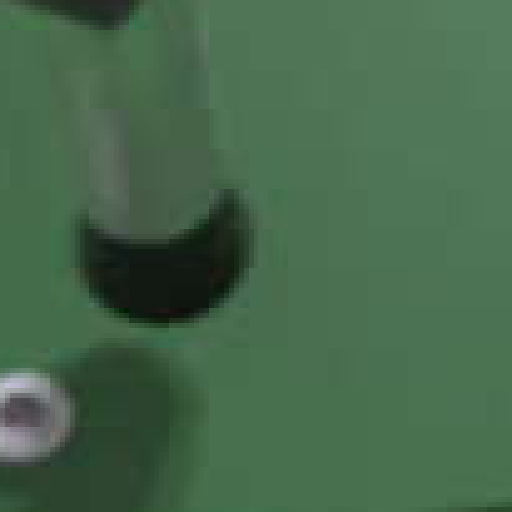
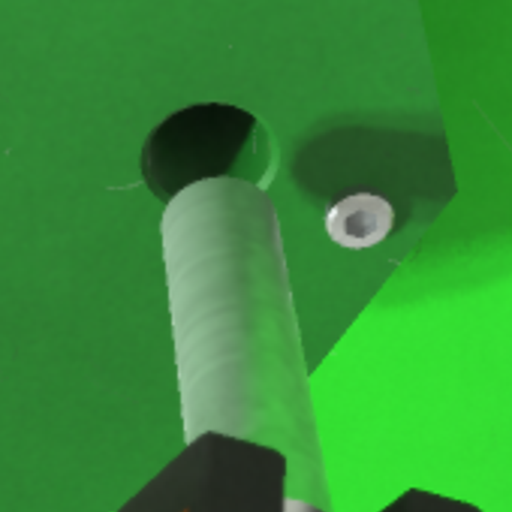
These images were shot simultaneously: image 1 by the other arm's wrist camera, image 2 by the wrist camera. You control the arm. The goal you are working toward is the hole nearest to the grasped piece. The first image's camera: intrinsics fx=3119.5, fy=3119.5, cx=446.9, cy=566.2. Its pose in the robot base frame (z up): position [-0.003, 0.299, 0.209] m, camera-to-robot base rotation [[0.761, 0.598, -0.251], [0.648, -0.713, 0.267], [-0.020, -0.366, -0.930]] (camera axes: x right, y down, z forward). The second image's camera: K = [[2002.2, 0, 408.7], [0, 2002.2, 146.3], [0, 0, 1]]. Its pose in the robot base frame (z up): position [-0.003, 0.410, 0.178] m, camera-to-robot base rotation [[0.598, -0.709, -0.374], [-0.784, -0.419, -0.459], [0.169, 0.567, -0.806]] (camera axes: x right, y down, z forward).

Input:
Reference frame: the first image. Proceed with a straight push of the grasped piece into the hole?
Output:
Yes. It's lined up and straight, so guide it straight in.
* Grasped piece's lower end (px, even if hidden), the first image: (150, 178)
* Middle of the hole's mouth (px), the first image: (161, 246)
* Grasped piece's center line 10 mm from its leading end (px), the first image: (129, 86)
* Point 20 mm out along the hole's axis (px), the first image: (120, 68)
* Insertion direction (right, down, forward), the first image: [0.02, 0.37, 0.93]
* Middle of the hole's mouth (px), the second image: (210, 158)
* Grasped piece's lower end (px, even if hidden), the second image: (218, 216)
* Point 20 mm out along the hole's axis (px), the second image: (235, 320)
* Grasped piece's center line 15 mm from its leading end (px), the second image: (238, 345)
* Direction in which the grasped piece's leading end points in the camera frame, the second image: [-0.17, -0.57, 0.81]
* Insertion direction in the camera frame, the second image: [-0.17, -0.57, 0.81]
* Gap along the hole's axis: 8.0 mm
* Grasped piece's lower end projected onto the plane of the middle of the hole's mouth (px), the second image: (209, 156)
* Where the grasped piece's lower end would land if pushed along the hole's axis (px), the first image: (165, 245)
